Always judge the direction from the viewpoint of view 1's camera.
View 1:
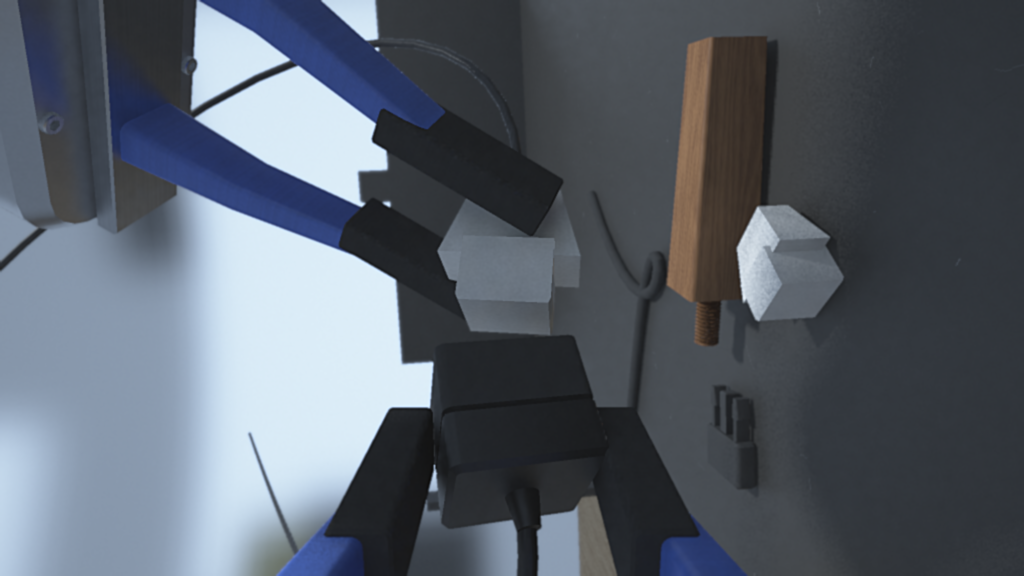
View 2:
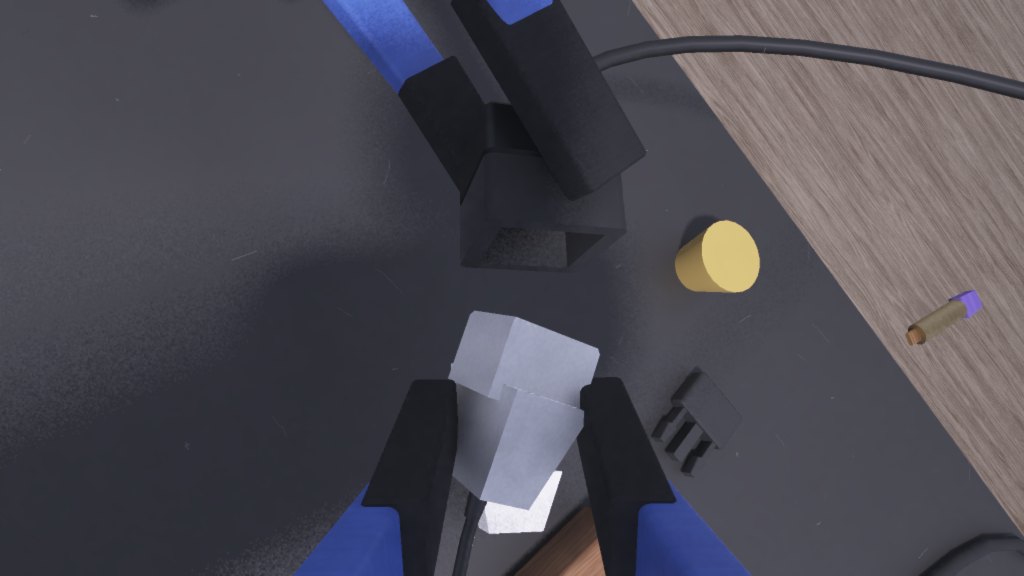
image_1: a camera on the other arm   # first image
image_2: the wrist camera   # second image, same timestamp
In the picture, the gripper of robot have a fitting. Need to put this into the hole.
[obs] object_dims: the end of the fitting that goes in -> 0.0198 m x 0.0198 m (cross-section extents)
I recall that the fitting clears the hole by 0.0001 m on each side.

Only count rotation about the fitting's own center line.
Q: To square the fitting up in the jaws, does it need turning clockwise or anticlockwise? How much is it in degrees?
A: 29° clockwise
